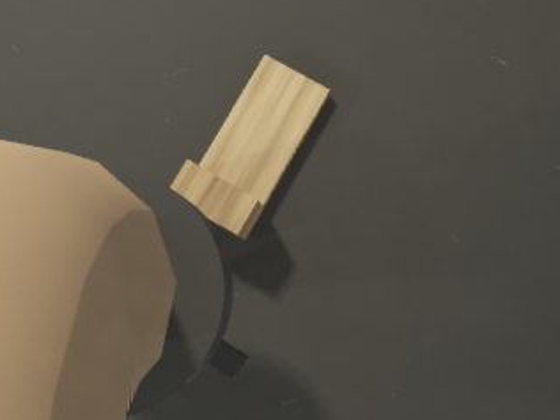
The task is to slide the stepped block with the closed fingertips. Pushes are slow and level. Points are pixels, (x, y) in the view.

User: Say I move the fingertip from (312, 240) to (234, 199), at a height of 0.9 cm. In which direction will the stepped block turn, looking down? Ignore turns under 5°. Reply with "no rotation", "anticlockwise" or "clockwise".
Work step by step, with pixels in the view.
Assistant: In the view, it goes mostly left.
The center of mass is at (239, 167).
The push's line passes below the center of mass.
Pushing left, below the center of mass, turns it clockwise.
Answer: clockwise
